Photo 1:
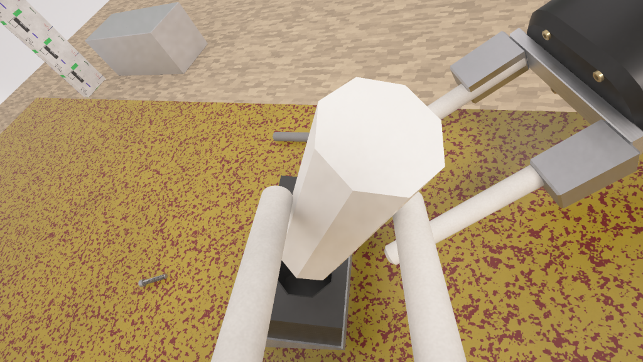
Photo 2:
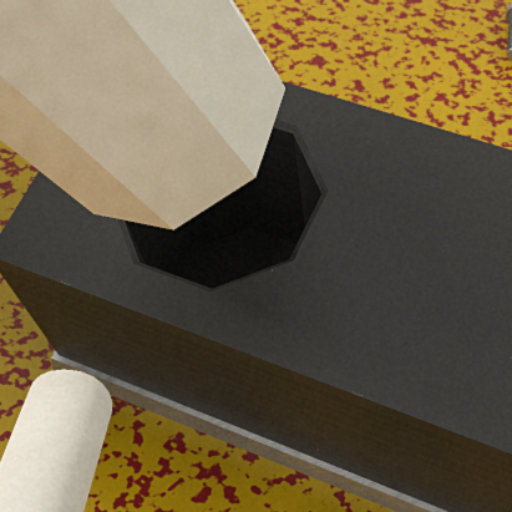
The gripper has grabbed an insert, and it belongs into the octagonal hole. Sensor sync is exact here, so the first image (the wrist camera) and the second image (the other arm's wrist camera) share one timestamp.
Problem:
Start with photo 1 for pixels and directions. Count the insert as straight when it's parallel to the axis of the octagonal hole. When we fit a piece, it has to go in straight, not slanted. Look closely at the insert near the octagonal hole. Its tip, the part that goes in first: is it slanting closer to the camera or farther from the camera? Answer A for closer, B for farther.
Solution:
B
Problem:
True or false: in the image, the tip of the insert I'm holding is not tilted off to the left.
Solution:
False
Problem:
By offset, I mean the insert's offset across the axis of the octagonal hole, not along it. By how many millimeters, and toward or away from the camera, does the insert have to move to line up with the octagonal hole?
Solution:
1.7 mm away from the camera.
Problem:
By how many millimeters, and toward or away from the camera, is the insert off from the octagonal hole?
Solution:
1.7 mm toward the camera.
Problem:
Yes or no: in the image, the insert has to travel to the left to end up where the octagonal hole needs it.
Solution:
Yes
